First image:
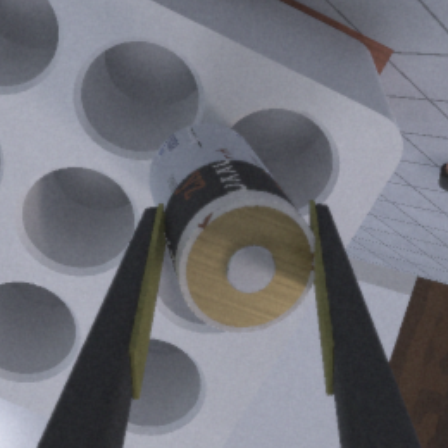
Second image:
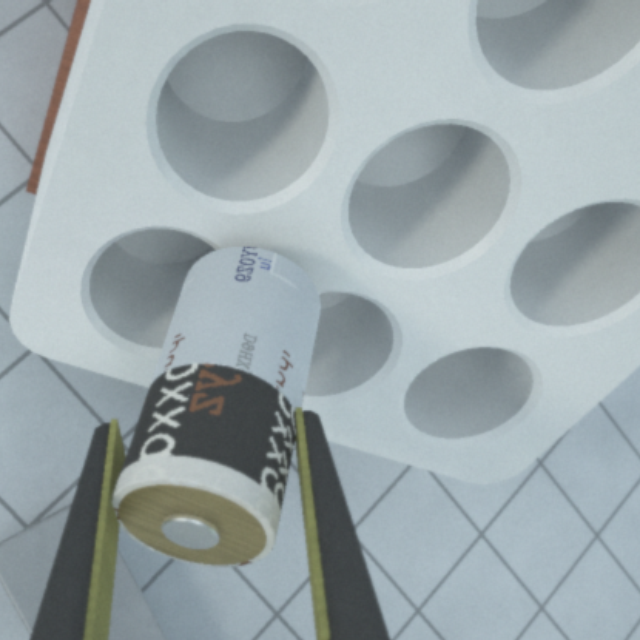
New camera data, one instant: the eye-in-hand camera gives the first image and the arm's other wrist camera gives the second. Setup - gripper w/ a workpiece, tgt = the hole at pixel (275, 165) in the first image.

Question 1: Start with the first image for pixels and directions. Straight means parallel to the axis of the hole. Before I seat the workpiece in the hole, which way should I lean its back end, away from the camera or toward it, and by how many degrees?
Away from the camera, by 8 degrees.
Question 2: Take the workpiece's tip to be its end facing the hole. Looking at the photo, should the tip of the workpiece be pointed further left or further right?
It should be pointed further right.
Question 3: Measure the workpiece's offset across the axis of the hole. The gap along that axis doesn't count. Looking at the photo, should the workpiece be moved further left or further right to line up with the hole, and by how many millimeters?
Further right, 17 mm
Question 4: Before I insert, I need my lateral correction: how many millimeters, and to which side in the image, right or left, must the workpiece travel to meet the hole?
17 mm, right
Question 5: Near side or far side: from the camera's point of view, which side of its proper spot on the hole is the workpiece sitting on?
Far side
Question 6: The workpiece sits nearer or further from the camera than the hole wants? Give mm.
Further, 2 mm.
